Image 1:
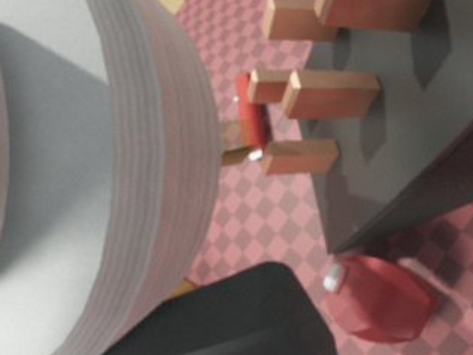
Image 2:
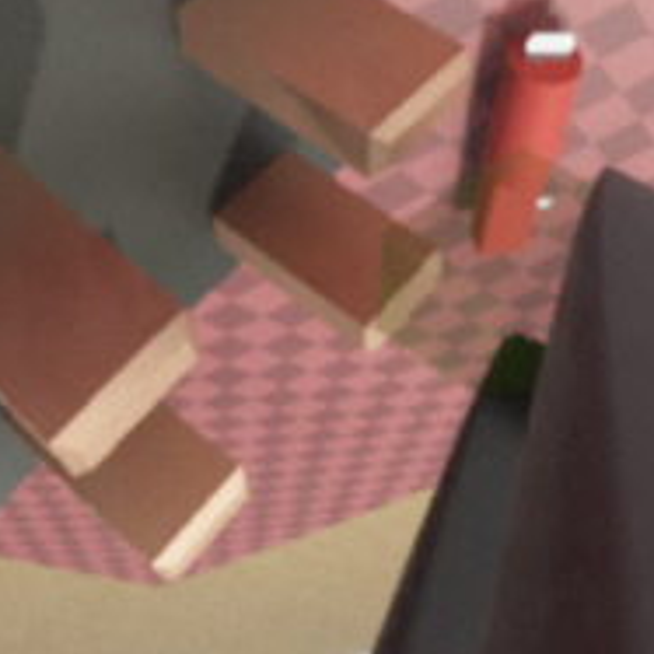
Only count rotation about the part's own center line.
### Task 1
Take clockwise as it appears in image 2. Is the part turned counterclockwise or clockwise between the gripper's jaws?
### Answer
counterclockwise
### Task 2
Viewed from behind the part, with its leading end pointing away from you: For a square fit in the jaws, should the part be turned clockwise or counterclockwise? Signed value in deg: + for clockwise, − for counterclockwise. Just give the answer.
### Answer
17
